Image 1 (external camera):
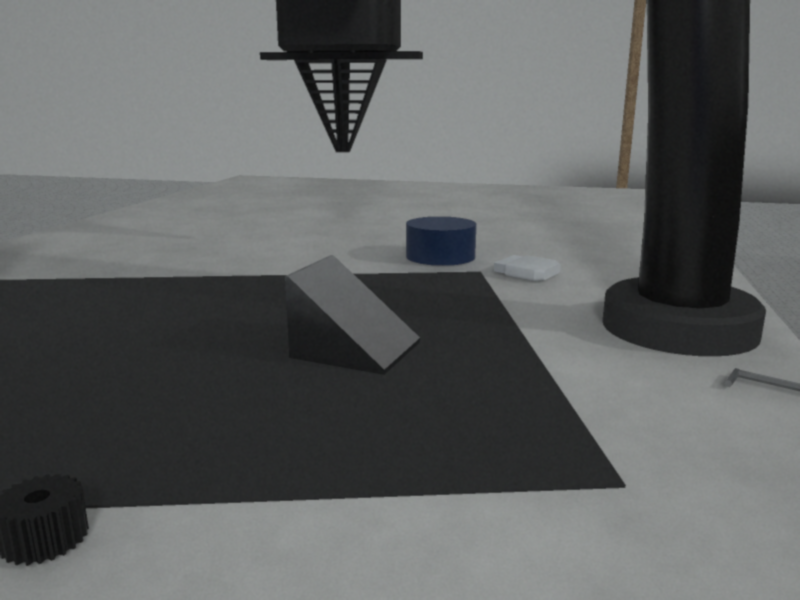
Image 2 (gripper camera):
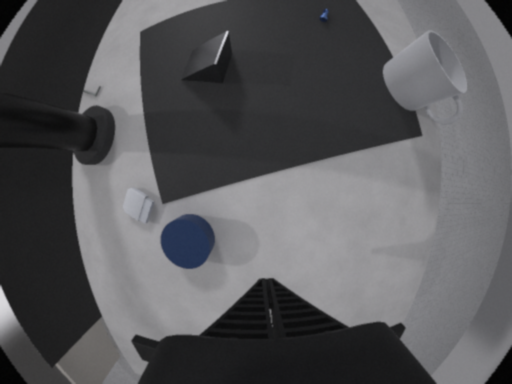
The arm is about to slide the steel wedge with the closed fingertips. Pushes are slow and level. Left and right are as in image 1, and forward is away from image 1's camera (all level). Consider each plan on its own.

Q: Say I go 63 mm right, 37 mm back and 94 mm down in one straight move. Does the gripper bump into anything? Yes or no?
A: Yes

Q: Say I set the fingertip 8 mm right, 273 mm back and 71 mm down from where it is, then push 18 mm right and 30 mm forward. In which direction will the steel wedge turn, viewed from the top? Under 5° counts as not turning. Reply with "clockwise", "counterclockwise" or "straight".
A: counterclockwise

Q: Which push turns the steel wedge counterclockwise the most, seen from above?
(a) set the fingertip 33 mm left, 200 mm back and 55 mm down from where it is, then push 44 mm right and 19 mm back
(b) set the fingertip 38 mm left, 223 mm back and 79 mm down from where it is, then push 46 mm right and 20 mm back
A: (b)

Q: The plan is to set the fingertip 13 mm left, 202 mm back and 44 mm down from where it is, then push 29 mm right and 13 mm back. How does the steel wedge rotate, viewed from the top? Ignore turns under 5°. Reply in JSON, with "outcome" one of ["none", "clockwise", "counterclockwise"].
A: {"outcome": "clockwise"}

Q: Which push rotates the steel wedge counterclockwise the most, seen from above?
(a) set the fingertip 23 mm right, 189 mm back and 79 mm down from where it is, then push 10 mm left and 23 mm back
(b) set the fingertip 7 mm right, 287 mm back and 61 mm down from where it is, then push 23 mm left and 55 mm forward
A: (a)

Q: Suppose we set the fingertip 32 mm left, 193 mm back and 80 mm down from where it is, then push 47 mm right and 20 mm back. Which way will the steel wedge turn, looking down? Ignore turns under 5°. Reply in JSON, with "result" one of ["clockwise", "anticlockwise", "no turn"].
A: {"result": "clockwise"}

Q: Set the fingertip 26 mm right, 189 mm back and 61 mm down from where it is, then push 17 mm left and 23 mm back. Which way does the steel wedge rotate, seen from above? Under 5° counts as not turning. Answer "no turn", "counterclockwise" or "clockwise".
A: counterclockwise
